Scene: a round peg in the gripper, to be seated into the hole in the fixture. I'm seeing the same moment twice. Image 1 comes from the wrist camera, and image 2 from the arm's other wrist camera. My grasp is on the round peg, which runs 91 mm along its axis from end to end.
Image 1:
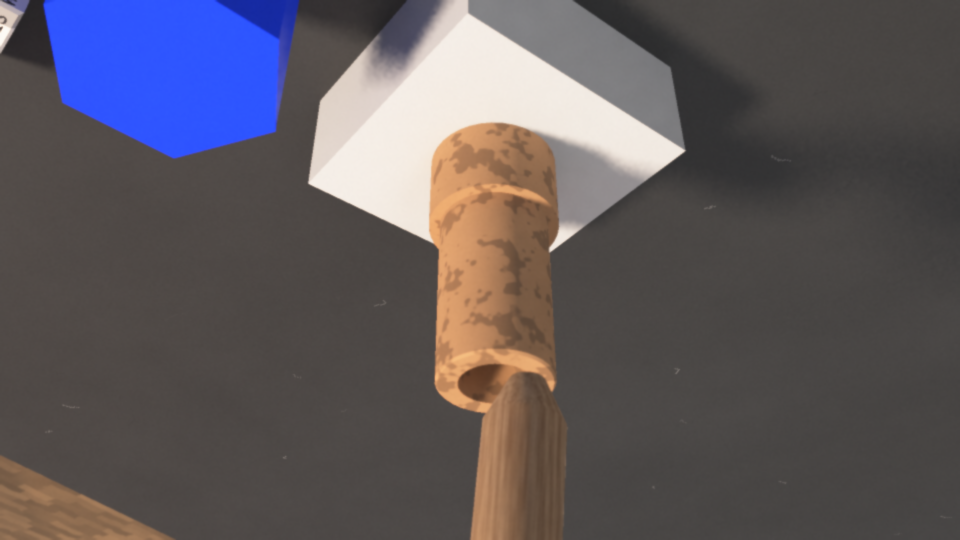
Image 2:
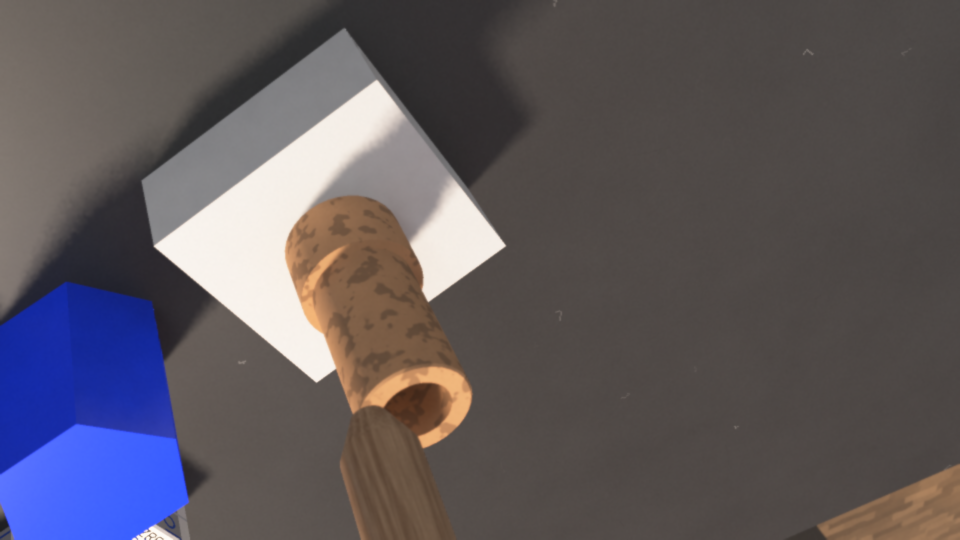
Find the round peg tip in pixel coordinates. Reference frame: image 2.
(368, 417)
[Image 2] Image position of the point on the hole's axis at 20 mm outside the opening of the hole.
(457, 502)
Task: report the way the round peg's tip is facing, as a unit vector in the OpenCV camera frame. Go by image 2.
[-0.33, -0.65, 0.68]
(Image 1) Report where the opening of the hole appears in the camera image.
(495, 384)
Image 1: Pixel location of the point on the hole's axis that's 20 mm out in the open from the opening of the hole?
(497, 500)
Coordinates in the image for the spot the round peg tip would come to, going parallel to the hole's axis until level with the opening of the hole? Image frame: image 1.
(526, 343)
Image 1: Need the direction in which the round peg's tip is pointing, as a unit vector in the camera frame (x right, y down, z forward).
[0.09, -0.80, 0.60]
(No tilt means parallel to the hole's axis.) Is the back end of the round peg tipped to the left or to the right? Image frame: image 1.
left
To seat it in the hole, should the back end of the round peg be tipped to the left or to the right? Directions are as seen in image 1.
right
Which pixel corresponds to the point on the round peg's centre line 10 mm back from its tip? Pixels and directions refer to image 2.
(385, 469)
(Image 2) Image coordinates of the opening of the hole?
(416, 410)
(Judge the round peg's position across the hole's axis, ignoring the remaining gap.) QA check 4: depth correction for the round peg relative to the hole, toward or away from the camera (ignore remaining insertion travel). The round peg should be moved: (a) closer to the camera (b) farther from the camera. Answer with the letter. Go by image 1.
b
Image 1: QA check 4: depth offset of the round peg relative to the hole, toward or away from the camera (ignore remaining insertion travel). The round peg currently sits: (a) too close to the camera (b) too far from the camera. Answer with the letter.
a
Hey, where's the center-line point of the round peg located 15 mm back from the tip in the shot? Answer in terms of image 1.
(521, 474)
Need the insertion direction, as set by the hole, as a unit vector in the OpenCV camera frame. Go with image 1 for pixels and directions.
[0.00, -0.79, 0.61]
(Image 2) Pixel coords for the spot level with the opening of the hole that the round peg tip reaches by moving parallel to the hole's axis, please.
(356, 387)
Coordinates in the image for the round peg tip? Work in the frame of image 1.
(527, 381)
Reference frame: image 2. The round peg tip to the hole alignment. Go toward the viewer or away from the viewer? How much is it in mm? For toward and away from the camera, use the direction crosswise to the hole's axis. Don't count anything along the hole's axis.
10.5 mm away
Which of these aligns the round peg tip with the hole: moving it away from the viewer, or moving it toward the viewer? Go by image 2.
Away
